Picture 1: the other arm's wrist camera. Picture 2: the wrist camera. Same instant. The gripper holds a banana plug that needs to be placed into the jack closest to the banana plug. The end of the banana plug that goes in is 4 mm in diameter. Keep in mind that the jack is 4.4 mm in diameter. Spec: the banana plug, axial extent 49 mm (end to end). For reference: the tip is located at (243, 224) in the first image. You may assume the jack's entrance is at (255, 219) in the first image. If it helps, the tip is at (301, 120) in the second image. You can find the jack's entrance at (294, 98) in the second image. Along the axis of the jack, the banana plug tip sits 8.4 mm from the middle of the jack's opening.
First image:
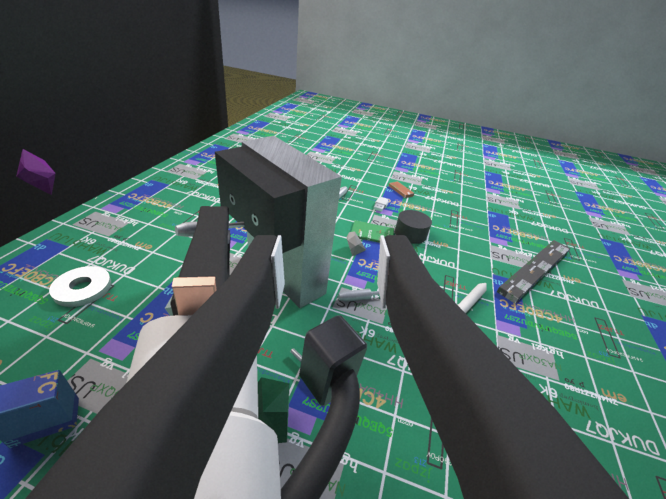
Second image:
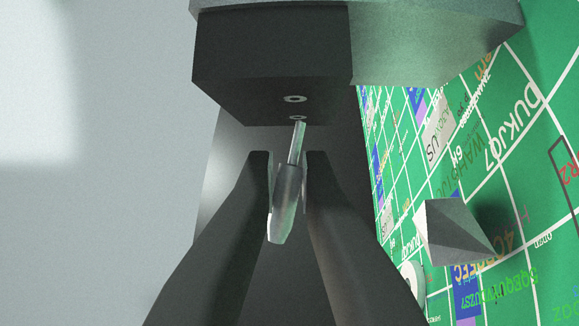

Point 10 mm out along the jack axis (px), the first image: (243, 223)
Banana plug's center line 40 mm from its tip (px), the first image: (190, 229)
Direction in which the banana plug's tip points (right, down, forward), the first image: [0.75, -0.13, 0.64]
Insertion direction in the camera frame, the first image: [0.75, -0.34, 0.57]
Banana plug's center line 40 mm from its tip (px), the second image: (280, 219)
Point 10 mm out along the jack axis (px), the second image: (294, 123)
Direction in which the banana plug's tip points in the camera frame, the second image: [0.20, -0.98, -0.03]
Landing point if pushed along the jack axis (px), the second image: (301, 100)
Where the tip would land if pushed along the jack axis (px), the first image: (253, 221)
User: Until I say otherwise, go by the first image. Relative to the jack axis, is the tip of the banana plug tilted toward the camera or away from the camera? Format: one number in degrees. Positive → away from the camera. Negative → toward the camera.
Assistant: 4
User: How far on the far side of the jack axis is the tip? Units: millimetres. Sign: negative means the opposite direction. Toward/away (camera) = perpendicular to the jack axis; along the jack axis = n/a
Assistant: 3.3
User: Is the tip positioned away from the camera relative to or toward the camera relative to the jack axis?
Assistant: Away
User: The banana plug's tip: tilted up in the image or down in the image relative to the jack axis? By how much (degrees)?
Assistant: Down, 12 degrees
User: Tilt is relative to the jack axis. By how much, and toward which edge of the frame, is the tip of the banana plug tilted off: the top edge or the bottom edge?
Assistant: 12° toward the bottom edge
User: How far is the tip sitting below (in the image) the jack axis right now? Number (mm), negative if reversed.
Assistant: 0.6
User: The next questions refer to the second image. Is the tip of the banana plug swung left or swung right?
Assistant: It's swung right.
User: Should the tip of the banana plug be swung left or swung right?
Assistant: It should be swung left.
